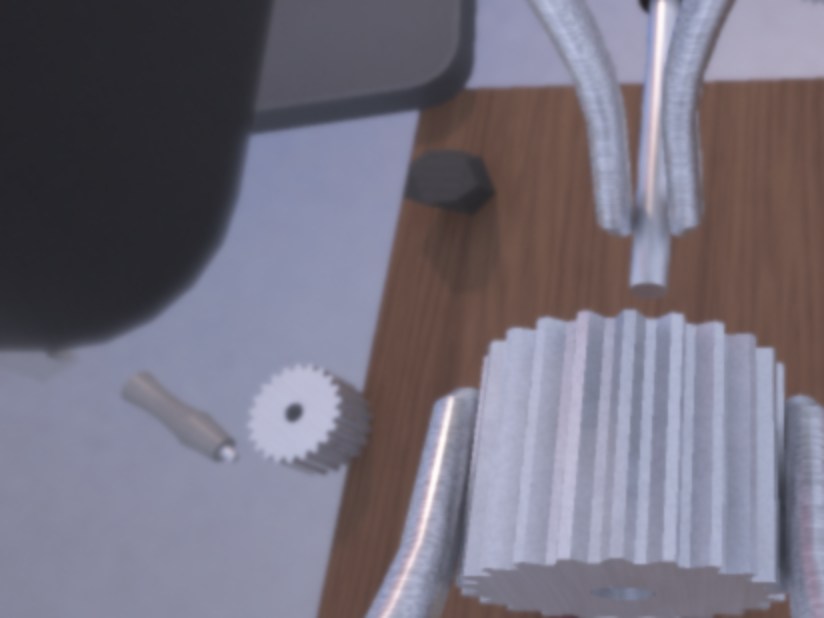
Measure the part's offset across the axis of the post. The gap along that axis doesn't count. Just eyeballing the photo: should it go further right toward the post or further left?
It should go further right.
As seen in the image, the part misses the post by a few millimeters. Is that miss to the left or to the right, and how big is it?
To the left, 1.1 mm
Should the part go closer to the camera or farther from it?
Farther
